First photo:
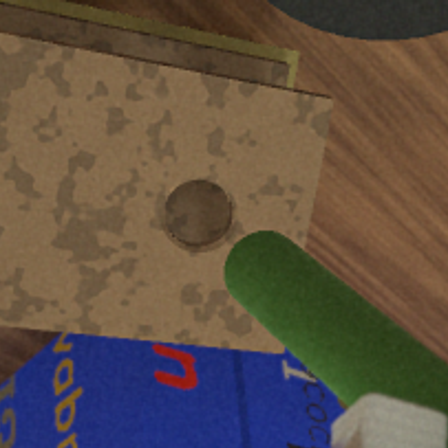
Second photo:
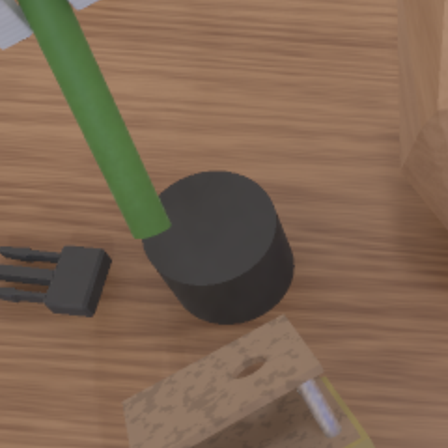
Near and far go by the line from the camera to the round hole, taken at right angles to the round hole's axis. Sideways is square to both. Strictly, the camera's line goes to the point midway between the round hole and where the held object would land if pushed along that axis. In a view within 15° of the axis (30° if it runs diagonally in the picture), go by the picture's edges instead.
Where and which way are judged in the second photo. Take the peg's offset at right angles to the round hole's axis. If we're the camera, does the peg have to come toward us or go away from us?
toward us
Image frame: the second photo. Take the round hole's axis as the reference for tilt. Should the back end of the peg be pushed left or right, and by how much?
Left, 7°
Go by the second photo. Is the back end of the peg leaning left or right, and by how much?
Right, 7°
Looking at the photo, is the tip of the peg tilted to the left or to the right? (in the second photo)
To the left.
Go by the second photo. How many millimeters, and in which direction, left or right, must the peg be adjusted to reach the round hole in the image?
2.4 mm, right
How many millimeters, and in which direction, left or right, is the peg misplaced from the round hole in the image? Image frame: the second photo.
2.4 mm, left
